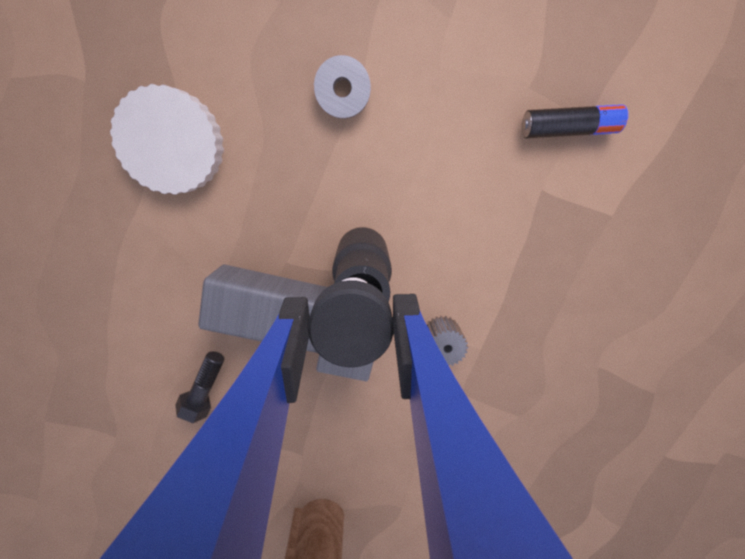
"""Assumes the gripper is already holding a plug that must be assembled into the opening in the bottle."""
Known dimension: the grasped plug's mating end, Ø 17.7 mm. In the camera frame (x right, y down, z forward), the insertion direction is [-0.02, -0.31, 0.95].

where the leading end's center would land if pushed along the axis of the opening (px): (355, 274)
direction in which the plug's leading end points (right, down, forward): [-0.02, -0.31, 0.95]
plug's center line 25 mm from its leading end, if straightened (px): (350, 328)
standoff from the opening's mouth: 28.4 mm
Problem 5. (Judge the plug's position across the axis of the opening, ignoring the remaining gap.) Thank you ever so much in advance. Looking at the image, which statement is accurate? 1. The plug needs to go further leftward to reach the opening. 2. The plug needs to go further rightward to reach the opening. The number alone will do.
2
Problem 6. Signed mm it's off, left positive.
3.1 mm
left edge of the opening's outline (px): (340, 292)
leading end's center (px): (353, 298)
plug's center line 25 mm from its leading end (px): (350, 328)
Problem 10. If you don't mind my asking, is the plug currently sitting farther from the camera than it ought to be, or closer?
closer
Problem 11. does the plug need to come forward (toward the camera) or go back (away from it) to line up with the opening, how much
back, 8.4 mm
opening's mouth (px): (361, 293)
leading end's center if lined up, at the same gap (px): (361, 320)
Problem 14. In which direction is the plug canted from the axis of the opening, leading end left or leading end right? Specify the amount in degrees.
0°
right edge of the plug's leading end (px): (374, 299)
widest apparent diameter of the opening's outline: 42 px
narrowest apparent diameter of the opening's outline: 39 px
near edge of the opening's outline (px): (362, 273)
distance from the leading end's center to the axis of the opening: 9.0 mm
